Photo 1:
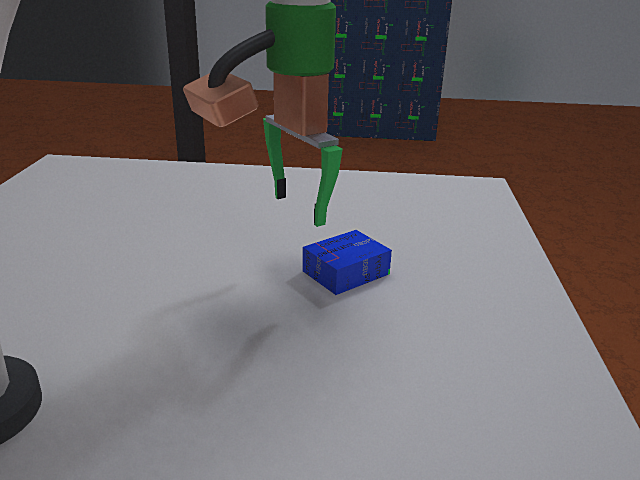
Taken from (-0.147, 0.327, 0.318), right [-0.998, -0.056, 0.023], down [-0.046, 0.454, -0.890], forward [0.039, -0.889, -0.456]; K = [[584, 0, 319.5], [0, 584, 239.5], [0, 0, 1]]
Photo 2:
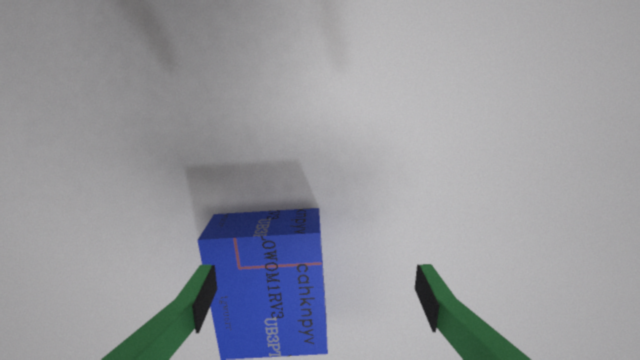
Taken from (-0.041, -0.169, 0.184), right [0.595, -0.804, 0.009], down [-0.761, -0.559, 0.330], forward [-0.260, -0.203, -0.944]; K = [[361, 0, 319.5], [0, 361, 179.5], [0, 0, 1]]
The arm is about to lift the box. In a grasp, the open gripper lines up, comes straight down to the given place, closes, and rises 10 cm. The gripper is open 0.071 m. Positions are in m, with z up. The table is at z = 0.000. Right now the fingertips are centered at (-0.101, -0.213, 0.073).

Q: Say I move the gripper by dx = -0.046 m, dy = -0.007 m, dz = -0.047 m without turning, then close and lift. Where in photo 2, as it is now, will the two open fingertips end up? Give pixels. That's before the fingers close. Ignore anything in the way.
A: (205, 290) and (342, 290)

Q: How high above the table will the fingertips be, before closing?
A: 0.026 m

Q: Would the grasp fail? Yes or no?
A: No
